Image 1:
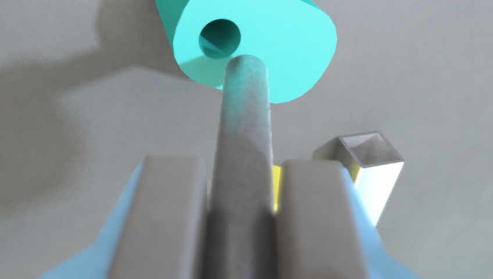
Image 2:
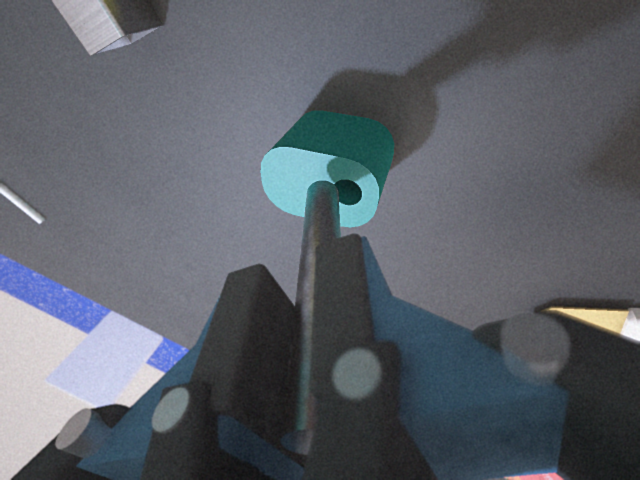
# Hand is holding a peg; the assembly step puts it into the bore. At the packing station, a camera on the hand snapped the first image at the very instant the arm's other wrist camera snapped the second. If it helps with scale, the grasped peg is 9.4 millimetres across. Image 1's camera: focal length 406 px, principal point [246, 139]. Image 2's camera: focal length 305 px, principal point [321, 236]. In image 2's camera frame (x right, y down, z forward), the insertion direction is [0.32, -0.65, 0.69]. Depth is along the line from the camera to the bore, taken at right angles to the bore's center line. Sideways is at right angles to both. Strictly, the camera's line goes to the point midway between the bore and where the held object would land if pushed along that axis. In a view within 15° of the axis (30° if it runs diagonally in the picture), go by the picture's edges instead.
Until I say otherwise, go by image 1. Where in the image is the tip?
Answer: [246, 74]
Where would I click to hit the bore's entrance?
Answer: [220, 39]
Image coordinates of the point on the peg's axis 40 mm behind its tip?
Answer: [241, 213]
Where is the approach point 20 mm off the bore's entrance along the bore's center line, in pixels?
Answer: [246, 88]
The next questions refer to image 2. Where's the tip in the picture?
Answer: [322, 194]
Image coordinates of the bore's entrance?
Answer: [347, 192]
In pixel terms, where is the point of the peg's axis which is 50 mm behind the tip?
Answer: [318, 347]
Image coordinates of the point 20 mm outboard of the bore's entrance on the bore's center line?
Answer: [327, 233]
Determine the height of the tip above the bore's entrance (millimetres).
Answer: 7 mm
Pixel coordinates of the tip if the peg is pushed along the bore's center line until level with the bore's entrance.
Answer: [330, 181]
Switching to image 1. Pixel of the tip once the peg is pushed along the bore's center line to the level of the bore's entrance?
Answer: [236, 57]
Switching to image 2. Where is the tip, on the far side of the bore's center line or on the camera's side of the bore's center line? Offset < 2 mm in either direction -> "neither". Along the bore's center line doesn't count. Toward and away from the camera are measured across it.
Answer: neither
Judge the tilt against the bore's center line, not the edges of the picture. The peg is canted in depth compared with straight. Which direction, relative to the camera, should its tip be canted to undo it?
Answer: Toward the camera
